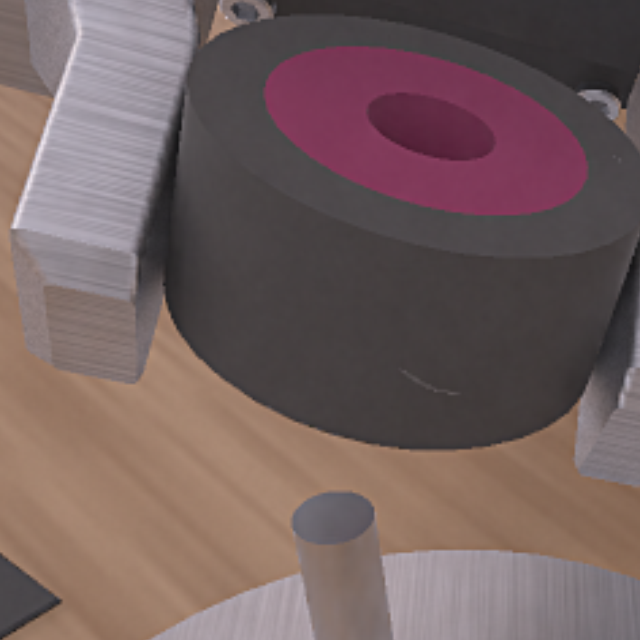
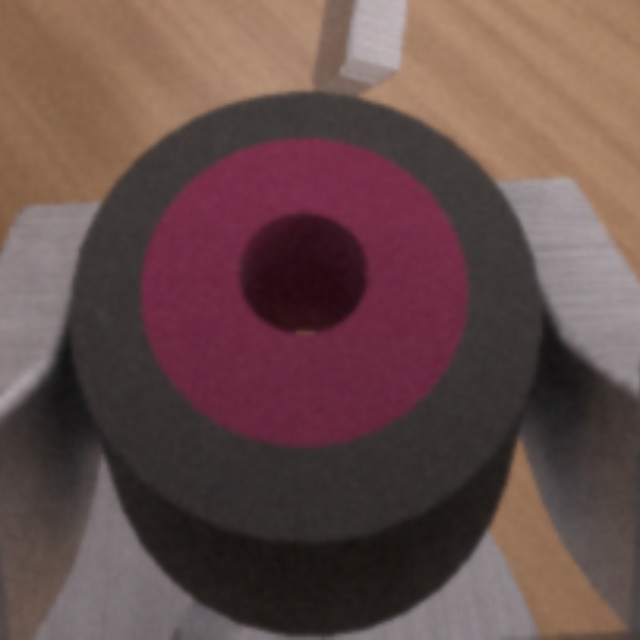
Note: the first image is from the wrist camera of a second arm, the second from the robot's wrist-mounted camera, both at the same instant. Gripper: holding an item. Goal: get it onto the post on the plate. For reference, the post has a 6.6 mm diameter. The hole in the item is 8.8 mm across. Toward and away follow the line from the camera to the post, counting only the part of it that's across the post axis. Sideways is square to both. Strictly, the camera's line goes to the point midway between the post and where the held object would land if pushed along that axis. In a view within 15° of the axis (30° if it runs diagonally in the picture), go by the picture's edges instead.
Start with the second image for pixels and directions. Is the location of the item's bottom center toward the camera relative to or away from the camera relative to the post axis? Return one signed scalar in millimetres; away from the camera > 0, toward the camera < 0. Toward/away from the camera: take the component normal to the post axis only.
-6
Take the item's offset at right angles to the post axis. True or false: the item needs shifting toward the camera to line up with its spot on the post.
False
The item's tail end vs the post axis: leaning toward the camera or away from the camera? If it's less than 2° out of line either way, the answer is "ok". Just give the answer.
Toward
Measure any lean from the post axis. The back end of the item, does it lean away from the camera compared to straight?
No
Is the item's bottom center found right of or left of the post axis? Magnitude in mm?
Left, 3 mm
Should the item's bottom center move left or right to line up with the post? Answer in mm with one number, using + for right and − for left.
3
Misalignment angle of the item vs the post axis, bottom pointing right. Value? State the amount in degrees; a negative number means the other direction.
14
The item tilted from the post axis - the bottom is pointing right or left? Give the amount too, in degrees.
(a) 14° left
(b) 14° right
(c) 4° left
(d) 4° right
b
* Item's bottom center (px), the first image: (387, 320)
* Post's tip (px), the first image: (333, 517)
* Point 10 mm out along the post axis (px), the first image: (316, 418)
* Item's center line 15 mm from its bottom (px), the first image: (428, 143)
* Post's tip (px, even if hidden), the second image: (317, 448)
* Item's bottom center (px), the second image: (307, 387)
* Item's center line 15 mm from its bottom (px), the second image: (303, 280)
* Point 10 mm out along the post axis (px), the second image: (349, 395)
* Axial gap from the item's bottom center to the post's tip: 17 mm
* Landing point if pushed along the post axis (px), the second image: (257, 480)
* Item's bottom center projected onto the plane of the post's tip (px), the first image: (408, 491)
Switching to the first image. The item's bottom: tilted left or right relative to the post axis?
Left
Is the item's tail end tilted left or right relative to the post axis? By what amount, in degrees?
Right, 16°
